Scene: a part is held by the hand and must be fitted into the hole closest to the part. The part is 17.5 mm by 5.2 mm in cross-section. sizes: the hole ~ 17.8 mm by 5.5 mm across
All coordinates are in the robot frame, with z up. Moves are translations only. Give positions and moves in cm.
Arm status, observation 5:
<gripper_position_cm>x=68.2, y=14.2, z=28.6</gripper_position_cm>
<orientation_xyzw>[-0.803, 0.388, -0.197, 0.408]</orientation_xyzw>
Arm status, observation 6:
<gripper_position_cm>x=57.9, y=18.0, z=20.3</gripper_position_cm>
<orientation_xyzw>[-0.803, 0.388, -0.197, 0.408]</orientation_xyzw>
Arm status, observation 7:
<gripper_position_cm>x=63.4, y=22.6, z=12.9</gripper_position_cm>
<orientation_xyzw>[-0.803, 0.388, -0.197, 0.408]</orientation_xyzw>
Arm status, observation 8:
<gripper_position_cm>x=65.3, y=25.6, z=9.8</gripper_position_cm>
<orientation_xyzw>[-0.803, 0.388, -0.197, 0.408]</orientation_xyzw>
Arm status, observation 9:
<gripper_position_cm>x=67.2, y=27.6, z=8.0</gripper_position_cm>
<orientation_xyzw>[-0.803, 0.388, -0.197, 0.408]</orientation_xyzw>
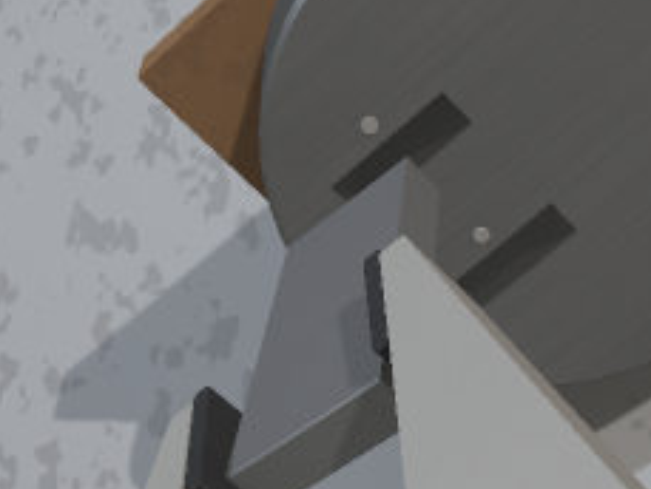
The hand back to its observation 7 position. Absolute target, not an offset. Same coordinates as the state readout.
x=63.4, y=22.6, z=12.9
